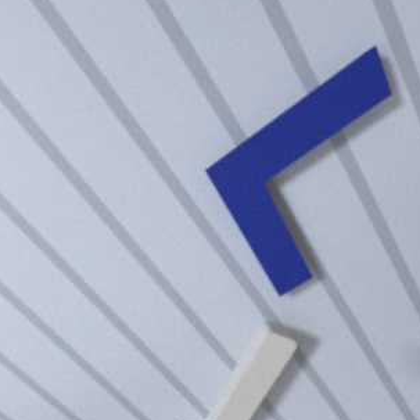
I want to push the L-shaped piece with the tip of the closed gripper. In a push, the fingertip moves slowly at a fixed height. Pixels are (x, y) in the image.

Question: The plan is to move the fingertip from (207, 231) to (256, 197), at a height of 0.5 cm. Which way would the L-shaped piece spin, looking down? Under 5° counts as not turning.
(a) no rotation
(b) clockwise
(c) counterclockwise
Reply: a
